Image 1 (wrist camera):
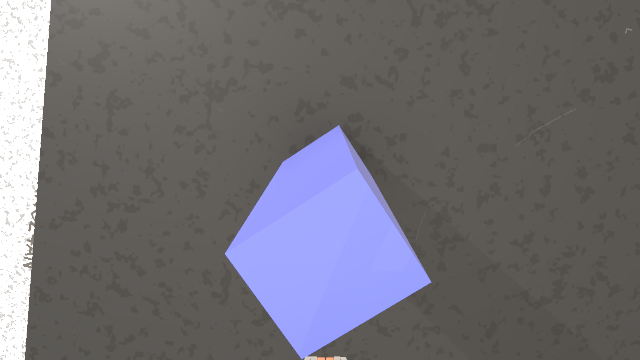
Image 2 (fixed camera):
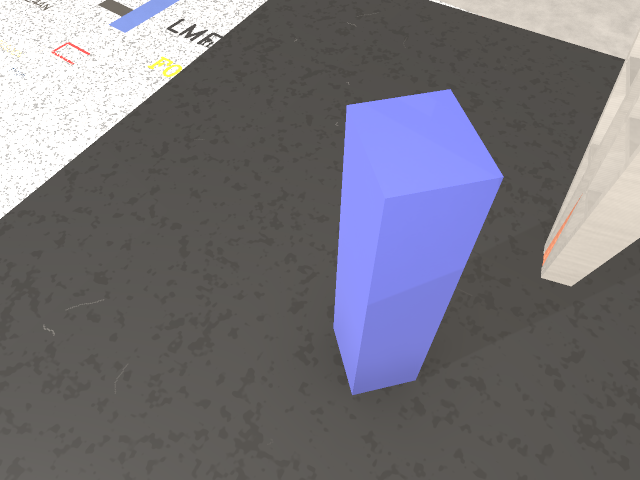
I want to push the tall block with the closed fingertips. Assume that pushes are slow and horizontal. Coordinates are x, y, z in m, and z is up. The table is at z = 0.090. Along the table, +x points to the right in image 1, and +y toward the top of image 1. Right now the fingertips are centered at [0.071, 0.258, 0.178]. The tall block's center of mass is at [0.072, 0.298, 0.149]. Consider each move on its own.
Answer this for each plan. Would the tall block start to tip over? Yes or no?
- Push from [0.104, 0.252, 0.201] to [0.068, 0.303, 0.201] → Yes
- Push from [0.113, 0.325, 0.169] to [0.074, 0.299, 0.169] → Yes
